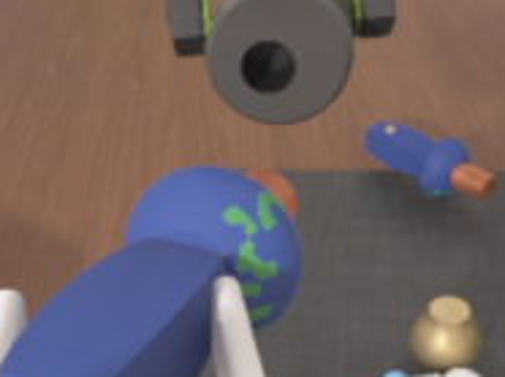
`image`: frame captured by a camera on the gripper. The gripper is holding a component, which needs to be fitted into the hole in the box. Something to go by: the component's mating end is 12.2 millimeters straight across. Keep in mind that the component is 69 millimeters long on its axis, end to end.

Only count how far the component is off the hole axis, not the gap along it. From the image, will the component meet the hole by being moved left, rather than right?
Yes
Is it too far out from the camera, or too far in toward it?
Too far out from the camera, 1.1 mm.
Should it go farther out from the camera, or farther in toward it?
Farther in toward the camera, 1.1 mm.
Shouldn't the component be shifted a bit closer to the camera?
Yes
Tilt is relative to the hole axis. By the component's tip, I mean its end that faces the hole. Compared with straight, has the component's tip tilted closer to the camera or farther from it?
Farther from the camera.
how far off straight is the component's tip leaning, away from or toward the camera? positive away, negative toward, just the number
+7°
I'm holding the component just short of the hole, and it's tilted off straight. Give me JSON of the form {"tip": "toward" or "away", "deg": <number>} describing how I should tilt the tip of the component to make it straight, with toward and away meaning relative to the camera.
{"tip": "toward", "deg": 7}
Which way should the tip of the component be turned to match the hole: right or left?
Left
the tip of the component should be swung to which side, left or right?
left
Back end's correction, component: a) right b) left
a
